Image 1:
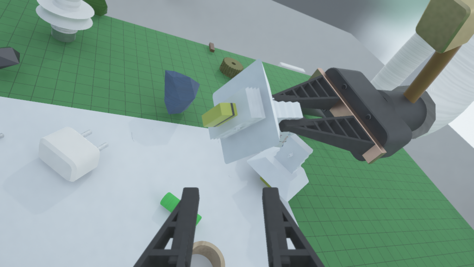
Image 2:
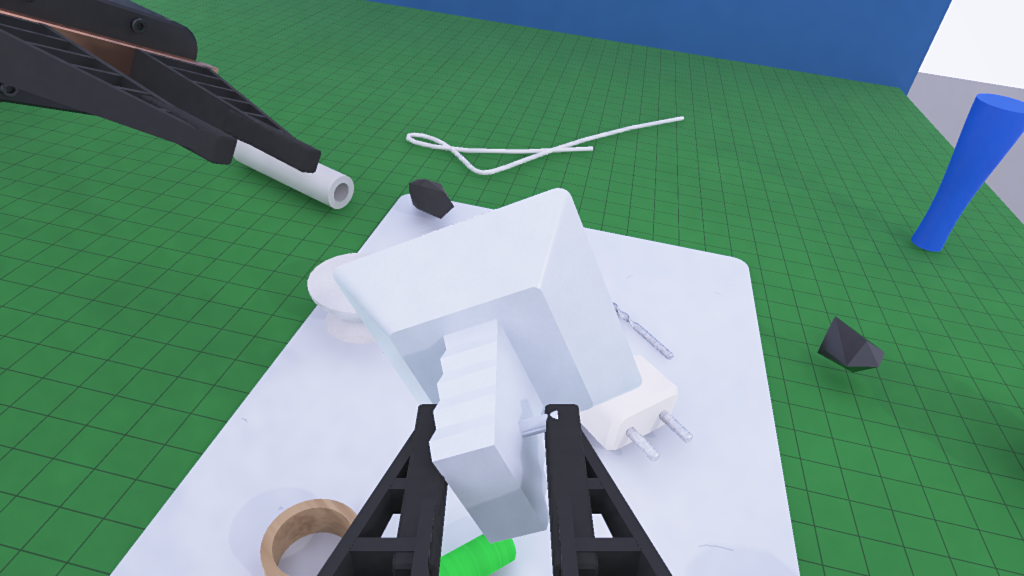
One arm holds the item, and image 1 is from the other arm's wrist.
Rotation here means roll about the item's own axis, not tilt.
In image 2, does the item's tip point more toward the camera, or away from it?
away

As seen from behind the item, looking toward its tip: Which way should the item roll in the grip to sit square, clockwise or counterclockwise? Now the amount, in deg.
22° clockwise
